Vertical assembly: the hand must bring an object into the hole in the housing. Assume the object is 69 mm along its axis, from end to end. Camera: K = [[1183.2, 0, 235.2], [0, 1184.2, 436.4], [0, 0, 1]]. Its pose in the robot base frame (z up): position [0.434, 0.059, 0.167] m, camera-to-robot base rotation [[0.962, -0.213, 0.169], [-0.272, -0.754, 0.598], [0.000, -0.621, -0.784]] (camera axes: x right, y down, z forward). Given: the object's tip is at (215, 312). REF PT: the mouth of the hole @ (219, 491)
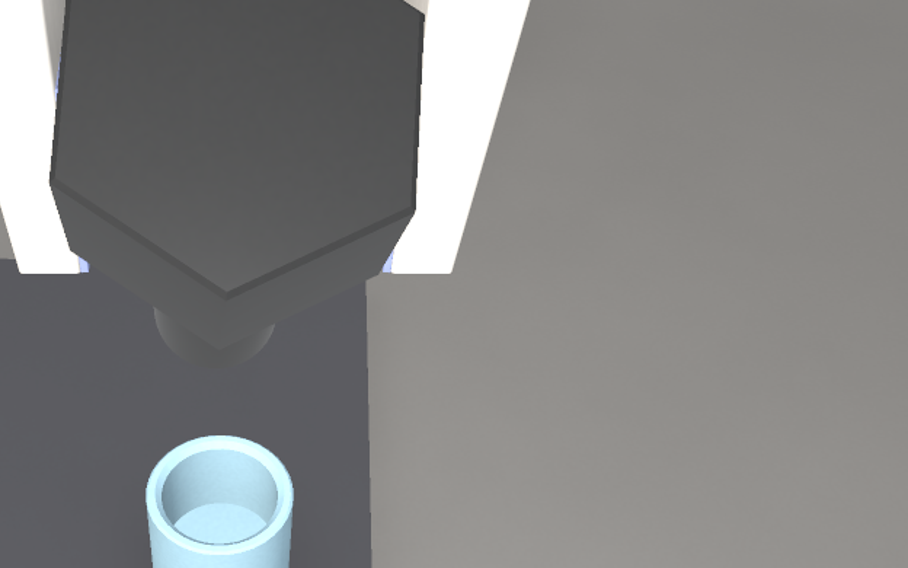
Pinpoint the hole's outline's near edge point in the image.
(220, 540)

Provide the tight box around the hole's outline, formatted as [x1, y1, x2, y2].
[161, 445, 277, 540]

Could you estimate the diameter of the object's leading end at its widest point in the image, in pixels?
92

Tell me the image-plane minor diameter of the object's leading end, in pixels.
89

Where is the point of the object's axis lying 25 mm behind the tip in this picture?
(221, 258)

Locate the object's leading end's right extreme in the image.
(261, 311)

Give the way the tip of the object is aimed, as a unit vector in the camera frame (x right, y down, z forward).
[-0.05, 0.14, 0.99]

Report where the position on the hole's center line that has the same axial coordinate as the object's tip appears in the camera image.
(217, 378)

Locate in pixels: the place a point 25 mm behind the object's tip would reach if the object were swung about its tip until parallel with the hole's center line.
(212, 164)

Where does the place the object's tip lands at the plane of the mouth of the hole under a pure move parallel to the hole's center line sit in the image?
(217, 427)

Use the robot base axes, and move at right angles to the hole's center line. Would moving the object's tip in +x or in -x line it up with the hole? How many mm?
2.9 mm -x

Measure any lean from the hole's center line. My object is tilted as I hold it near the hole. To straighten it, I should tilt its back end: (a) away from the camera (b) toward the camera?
a

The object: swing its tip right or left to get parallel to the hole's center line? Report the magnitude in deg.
2 degrees right

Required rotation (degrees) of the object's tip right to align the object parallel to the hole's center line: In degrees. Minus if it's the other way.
2

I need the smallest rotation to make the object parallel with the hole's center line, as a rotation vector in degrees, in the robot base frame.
[-30, 6, 0]

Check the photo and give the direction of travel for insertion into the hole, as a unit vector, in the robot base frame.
[0.00, 0.00, -1.00]

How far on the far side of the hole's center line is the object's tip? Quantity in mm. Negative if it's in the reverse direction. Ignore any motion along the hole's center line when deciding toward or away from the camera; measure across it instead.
12.1

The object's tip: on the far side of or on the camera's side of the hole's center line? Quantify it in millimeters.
12.1 mm to the far side
